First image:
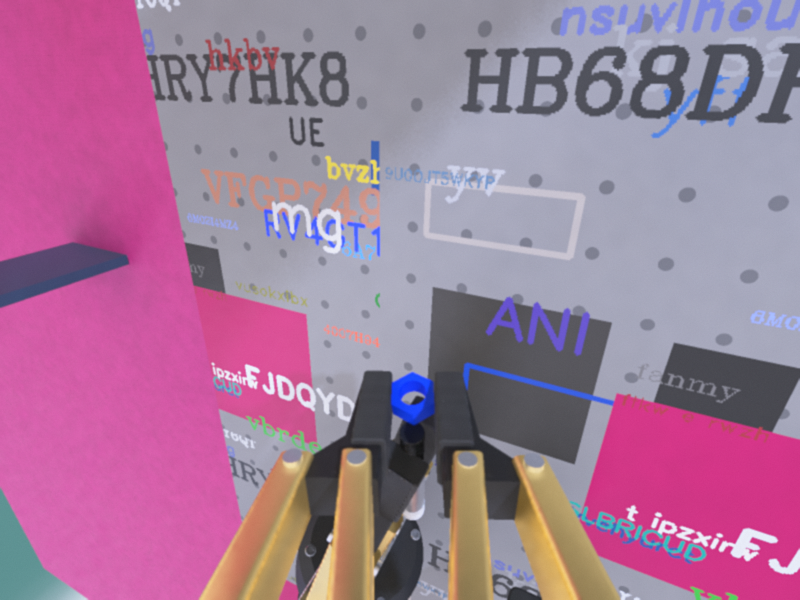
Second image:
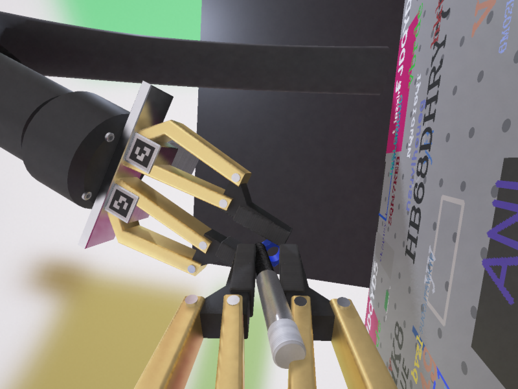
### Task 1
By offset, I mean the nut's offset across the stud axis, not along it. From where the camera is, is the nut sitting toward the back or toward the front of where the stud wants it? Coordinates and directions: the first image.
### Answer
back
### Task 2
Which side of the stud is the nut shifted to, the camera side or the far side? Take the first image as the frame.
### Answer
The far side, 9.4 mm.
